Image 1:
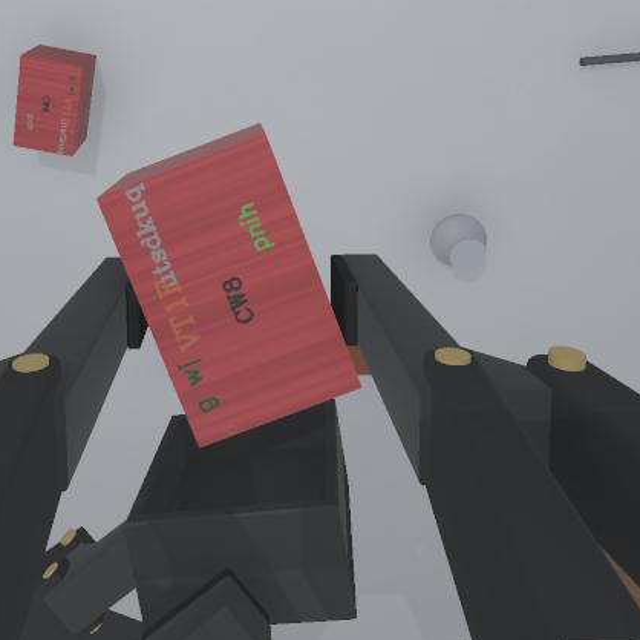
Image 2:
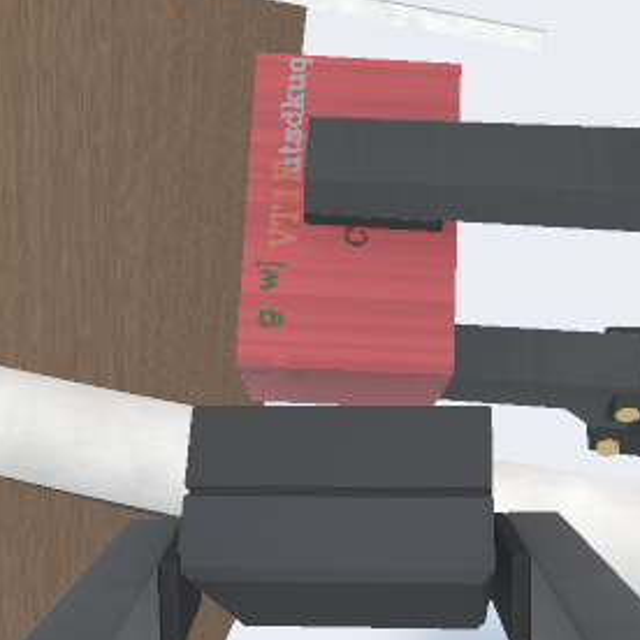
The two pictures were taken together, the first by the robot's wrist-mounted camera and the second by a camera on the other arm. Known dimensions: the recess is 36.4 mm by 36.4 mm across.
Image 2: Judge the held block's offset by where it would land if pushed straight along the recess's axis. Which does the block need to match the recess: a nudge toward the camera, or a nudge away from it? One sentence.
It needs a nudge toward the camera.
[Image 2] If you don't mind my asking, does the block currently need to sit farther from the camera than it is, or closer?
closer
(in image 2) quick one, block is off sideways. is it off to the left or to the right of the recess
to the left
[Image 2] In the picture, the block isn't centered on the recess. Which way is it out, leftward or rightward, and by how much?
Leftward, 2.1 mm
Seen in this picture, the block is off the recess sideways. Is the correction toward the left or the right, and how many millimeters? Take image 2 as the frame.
Toward the right, 2.1 mm
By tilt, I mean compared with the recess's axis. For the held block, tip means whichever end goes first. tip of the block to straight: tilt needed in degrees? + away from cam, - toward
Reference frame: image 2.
-11.5°
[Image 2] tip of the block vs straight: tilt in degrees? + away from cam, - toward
+11.5°
